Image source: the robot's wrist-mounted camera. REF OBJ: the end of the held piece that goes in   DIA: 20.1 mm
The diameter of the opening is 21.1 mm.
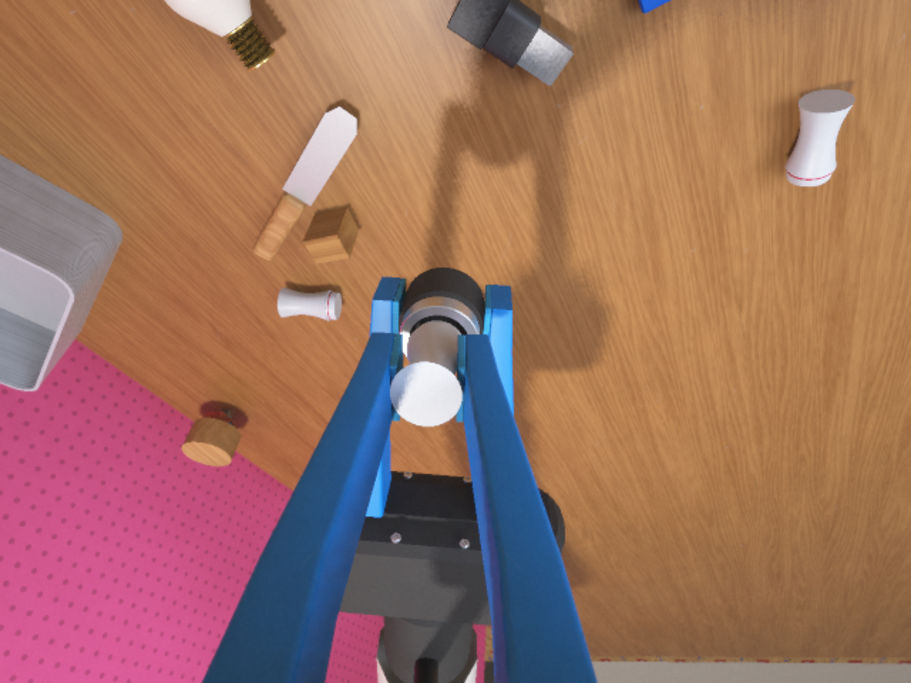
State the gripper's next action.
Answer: Tilt the held piece's rear end 12° further from the camera, pivoting on its tip. Then slide it straight in.
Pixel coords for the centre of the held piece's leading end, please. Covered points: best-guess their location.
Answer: (437, 344)
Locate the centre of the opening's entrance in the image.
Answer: (438, 340)
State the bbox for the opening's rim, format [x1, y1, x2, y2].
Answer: [411, 317, 466, 363]
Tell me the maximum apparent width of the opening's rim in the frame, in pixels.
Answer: 55
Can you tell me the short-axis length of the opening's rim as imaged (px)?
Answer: 45
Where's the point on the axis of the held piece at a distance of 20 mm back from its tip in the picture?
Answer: (432, 367)
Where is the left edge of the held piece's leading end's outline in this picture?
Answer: (413, 340)
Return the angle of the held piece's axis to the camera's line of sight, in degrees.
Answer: 23
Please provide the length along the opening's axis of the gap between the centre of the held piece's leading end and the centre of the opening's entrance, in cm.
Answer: 0.26
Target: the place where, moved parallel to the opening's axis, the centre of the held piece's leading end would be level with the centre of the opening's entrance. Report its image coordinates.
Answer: (438, 340)
